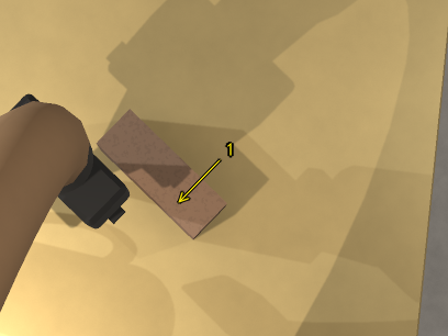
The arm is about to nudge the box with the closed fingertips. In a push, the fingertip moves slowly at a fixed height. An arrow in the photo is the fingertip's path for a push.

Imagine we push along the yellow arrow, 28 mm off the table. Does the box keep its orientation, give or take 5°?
No.
